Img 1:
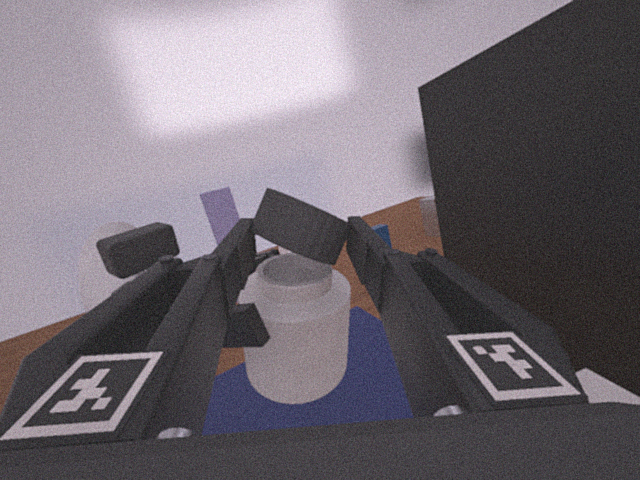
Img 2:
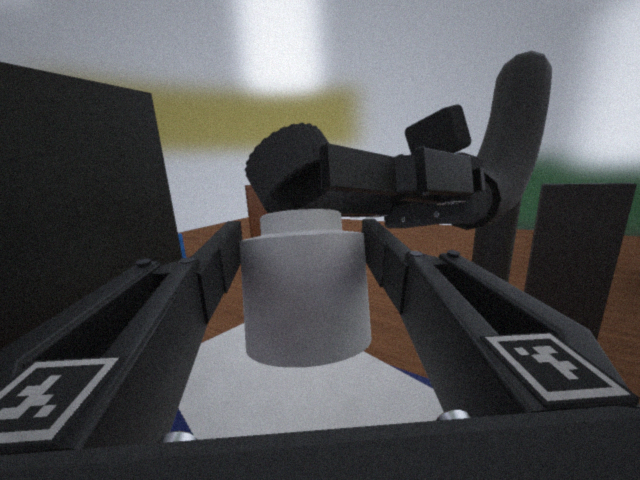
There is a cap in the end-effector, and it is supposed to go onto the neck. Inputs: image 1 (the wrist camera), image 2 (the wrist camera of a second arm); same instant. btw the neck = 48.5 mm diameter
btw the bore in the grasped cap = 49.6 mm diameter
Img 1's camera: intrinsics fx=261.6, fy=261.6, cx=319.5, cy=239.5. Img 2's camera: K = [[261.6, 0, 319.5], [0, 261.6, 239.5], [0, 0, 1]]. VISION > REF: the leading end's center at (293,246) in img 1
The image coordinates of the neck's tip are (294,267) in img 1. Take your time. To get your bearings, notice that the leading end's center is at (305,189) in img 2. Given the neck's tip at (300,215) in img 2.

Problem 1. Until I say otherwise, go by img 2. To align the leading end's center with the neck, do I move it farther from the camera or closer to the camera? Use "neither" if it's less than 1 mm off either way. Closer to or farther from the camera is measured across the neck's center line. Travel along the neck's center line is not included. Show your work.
Img 2: leading end at (305,189), neck at (300,215)
Img 1: leading end at (293,246), neck at (294,267)
Let g be the gap along the axis, d the offset away from img 2's camera, and s the offset to the right in img 2
s ≈ 3.6 mm
In img 2 it looks 15.9 mm out along the axis: 0.99 g - 0.13 d = 15.9
In img 1 it looks -0.3 mm across the axis (right is positive): 0.83 d - 0.56 s = -0.3
Solving: g = 16.3 mm, d = 2.1 mm
Answer: closer
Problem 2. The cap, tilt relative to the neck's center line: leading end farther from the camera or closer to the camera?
closer
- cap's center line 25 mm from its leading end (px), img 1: (309,208)
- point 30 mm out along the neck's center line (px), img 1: (293,222)
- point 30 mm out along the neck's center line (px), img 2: (297,166)
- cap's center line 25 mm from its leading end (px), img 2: (285,158)
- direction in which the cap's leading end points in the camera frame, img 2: [0.51, 0.83, -0.22]
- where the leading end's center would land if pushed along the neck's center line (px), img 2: (306,215)
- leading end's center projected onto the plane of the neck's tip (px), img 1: (294,270)
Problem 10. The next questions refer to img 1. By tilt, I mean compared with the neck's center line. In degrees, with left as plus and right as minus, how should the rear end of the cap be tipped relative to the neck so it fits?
+25°
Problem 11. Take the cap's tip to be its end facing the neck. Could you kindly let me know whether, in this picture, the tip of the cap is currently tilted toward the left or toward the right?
The tip is tilted toward the left.
